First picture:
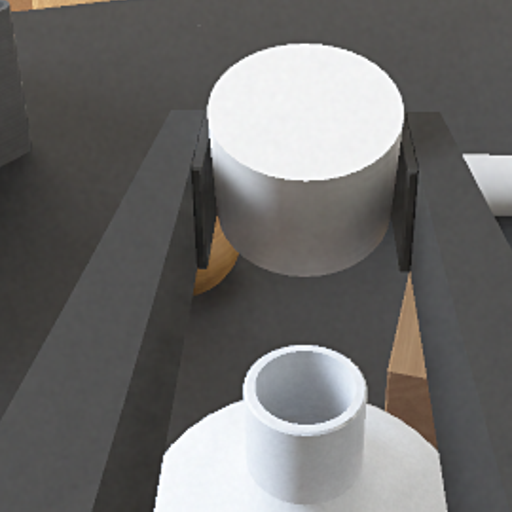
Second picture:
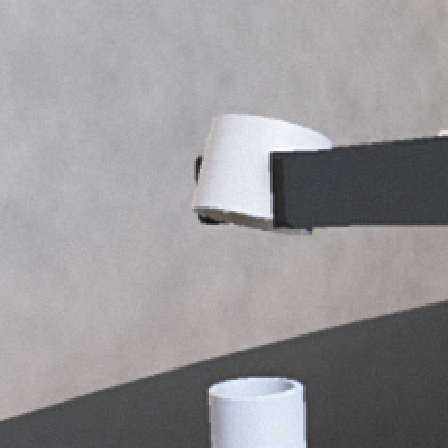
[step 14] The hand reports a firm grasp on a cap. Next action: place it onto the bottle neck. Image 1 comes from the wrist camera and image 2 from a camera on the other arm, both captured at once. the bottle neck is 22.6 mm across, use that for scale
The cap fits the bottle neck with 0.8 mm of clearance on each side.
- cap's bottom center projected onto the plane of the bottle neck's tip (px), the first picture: (301, 387)
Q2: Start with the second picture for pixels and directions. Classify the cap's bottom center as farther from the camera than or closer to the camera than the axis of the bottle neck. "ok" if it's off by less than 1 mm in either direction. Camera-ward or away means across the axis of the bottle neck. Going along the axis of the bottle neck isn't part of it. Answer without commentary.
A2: ok
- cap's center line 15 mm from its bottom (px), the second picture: (265, 160)
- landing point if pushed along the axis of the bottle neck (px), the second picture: (258, 387)
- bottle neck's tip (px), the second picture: (255, 387)
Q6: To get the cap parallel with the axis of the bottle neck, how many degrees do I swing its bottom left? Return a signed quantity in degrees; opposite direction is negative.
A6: -15
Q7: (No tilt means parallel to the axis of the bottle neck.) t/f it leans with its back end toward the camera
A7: false
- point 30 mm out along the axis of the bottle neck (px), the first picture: (307, 251)
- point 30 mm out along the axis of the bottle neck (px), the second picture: (250, 261)
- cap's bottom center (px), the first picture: (303, 205)
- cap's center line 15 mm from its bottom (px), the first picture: (304, 141)
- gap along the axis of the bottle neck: 39.3 mm
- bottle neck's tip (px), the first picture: (305, 385)
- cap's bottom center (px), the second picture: (251, 222)
